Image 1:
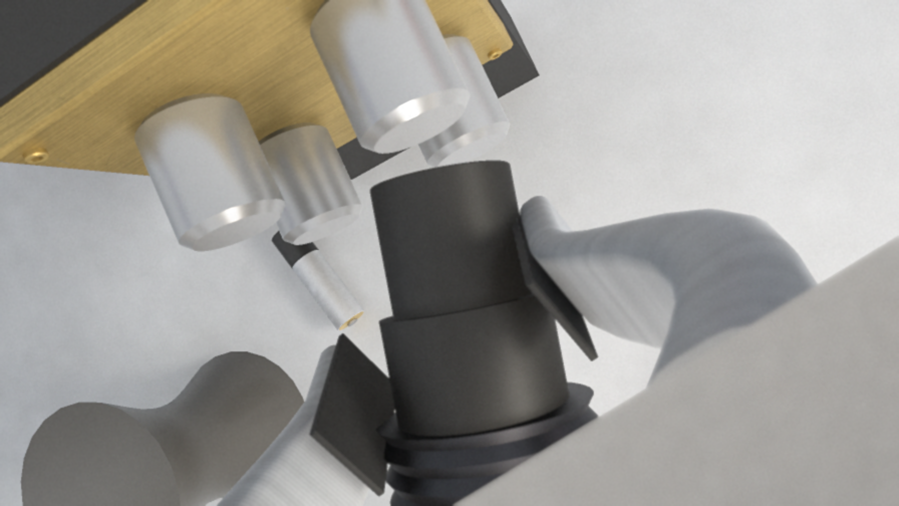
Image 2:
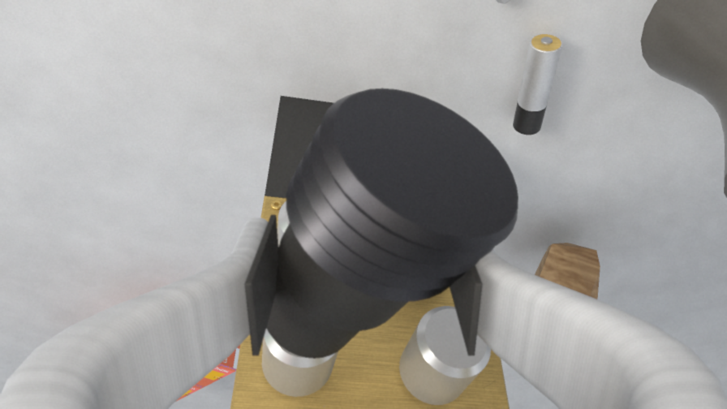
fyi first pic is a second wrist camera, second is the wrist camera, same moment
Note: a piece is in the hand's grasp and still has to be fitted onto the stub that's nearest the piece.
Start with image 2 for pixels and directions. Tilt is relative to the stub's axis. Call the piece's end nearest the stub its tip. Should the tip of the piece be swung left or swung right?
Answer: It should be swung right.

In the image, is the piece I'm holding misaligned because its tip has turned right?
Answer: No

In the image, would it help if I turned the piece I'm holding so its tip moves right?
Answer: Yes
